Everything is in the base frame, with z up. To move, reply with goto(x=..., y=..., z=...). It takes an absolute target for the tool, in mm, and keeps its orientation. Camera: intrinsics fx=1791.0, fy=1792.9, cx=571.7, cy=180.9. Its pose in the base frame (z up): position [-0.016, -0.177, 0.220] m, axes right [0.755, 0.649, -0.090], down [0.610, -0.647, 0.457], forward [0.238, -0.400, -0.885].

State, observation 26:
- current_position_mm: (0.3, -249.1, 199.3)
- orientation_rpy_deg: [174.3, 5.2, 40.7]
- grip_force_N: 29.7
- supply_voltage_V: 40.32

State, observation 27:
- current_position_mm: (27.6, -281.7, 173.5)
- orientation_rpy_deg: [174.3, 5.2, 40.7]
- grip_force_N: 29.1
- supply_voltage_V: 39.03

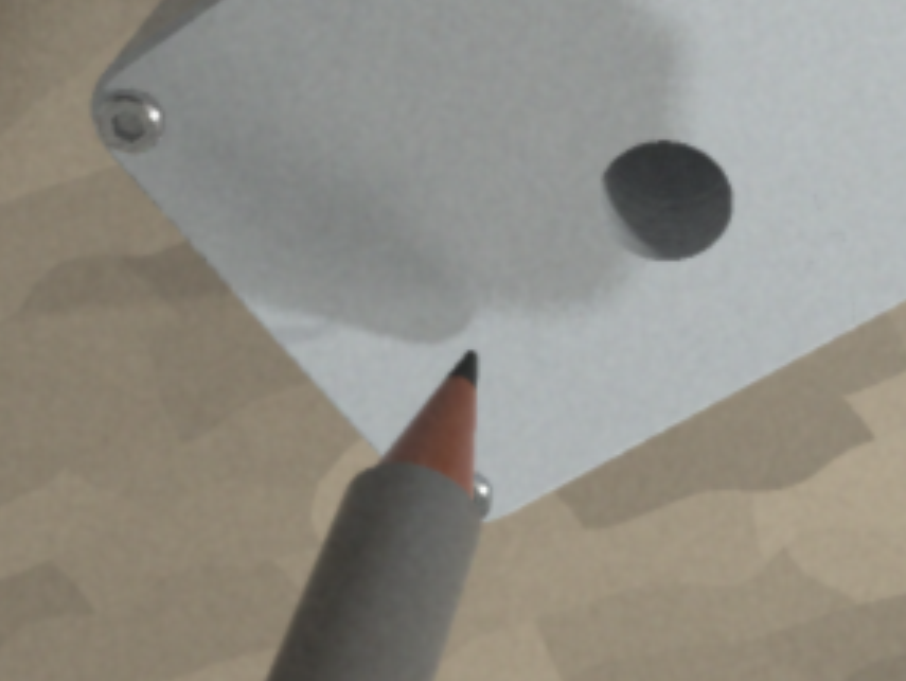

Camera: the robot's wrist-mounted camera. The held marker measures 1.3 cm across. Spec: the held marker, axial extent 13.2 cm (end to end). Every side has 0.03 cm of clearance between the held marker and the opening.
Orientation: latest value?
[174.3, 5.2, 40.7]
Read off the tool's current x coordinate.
27.6 mm
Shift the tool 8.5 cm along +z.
goto(x=27.6, y=-281.7, z=258.5)
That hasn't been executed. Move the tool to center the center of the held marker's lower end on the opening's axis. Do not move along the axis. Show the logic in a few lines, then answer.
Now at (27.6, -281.7, 173.5)
Move by (4.9, 23.0, 0.0)
x: 27.6 + 4.9 = 32.5
y: -281.7 + 23.0 = -258.7
z: 173.5 + 0.0 = 173.5
Answer: goto(x=32.5, y=-258.7, z=173.5)
